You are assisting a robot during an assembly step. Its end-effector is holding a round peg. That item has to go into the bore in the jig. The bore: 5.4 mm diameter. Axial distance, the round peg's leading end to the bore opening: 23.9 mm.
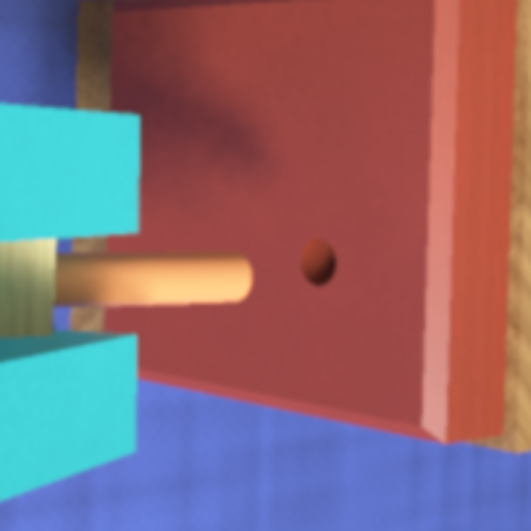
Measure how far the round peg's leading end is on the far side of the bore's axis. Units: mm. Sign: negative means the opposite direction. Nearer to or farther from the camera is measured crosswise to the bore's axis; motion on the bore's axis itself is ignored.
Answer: -10
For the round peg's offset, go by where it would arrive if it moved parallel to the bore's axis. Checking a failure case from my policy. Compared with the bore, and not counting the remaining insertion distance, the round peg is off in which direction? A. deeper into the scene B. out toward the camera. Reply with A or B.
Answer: B
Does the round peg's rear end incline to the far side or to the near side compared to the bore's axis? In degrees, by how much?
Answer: 1 degree to the near side
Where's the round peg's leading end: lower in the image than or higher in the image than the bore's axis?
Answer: Lower
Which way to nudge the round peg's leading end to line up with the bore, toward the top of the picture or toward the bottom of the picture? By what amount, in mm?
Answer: 1 mm up
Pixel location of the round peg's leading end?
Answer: (232, 276)
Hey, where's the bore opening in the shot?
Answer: (318, 262)
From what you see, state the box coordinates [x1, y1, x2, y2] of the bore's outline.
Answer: [300, 238, 336, 286]
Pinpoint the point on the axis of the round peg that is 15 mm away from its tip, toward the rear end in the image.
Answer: (118, 278)
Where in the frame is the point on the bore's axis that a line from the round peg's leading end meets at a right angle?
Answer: (160, 269)
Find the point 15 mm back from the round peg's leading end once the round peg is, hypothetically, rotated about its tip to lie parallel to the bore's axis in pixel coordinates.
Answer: (116, 281)
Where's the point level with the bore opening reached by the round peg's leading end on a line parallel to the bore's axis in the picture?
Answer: (392, 268)
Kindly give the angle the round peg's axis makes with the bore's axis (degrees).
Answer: 2
